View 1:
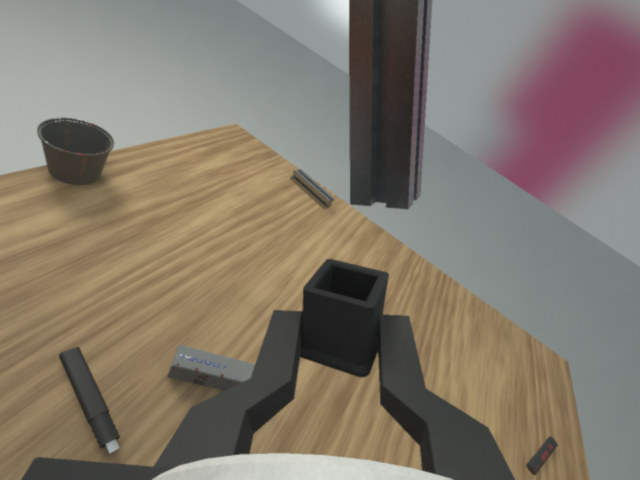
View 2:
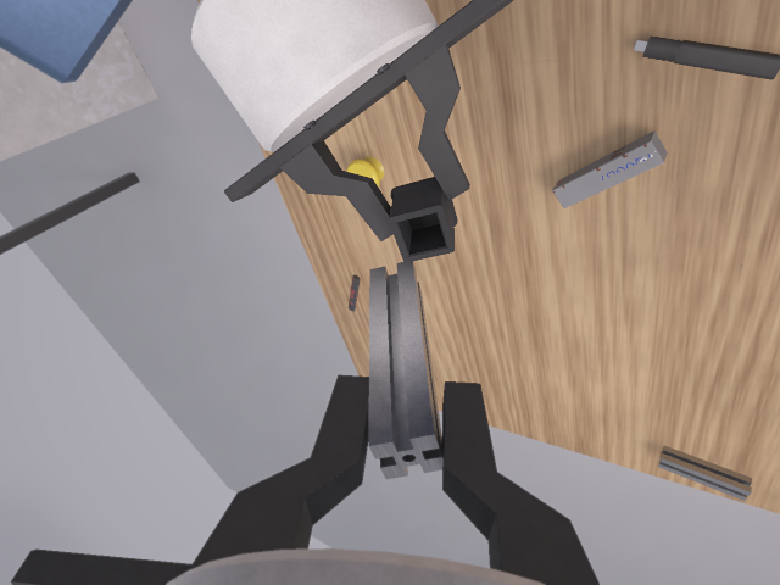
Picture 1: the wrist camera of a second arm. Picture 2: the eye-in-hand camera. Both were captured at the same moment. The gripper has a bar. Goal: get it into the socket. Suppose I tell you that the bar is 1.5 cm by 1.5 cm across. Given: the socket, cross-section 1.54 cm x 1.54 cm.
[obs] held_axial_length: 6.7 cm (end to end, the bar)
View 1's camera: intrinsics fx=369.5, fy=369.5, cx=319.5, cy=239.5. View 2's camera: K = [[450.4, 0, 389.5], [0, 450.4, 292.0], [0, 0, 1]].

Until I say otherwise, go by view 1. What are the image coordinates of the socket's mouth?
(348, 280)
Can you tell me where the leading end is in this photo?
(386, 200)
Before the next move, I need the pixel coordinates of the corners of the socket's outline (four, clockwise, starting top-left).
(332, 263), (378, 275), (365, 300), (315, 286)
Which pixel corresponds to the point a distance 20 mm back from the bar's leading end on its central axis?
(388, 121)
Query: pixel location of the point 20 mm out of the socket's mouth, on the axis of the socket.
(354, 220)
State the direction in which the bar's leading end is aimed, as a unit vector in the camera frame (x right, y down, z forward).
[0.03, 0.94, 0.34]
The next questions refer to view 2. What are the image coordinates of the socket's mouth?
(422, 235)
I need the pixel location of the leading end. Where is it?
(396, 281)
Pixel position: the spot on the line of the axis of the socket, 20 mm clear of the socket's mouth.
(419, 264)
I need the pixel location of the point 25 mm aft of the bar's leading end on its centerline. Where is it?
(400, 331)
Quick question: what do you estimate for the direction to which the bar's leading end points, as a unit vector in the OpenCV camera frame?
[-0.03, -0.63, 0.78]
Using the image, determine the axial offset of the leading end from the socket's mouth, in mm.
27
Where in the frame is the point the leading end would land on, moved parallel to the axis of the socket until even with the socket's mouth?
(402, 240)
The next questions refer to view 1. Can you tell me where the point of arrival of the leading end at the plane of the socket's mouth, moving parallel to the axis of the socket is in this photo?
(374, 286)
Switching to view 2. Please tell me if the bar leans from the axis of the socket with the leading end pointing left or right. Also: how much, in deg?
8° left
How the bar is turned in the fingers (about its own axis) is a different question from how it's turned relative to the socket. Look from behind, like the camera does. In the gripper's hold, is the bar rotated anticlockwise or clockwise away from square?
It's rotated anticlockwise by 14 degrees.
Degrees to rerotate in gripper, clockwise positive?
+14°
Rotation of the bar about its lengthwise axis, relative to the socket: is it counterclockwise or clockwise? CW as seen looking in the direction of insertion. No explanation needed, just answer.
Clockwise
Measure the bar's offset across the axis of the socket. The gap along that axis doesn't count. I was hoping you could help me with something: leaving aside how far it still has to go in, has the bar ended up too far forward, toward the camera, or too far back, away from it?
back
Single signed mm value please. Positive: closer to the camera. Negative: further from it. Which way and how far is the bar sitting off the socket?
-3
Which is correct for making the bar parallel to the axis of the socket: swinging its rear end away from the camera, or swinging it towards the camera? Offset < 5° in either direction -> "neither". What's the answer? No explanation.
neither
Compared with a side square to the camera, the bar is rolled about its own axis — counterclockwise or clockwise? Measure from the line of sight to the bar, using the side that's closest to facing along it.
Counterclockwise
